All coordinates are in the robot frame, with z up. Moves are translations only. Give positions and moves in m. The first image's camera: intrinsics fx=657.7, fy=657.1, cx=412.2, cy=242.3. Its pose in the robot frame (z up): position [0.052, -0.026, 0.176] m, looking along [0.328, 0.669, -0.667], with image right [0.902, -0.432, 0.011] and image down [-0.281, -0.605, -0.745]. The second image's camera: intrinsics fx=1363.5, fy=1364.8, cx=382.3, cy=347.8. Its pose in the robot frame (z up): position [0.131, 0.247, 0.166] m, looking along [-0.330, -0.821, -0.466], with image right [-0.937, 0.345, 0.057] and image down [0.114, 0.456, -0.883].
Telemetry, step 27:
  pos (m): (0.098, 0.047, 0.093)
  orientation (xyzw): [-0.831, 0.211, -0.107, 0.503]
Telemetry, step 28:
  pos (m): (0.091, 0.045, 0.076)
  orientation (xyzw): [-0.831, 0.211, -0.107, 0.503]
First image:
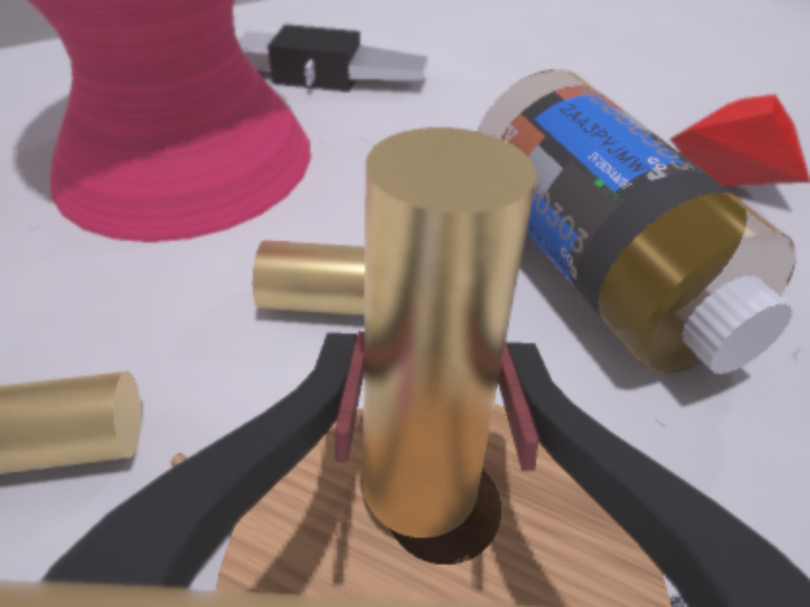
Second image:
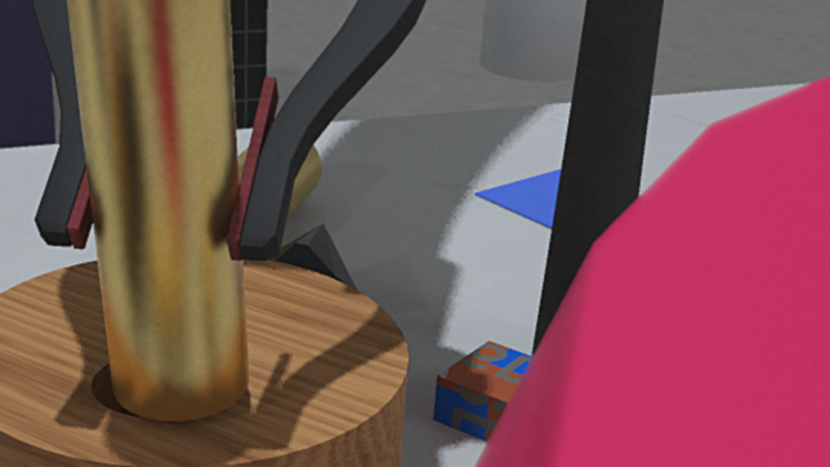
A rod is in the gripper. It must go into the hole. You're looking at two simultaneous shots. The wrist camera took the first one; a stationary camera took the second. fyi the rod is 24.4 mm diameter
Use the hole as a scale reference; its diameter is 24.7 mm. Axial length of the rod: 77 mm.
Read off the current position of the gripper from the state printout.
(0.091, 0.045, 0.076)
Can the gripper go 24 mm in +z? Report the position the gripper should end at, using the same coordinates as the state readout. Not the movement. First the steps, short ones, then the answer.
Now at (0.091, 0.045, 0.076)
Move by (0.000, 0.000, 0.024)
x: 0.091 + 0.000 = 0.091
y: 0.045 + 0.000 = 0.045
z: 0.076 + 0.024 = 0.100
So: (0.091, 0.045, 0.100)
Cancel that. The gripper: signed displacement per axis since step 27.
(-0.007, -0.002, -0.017)
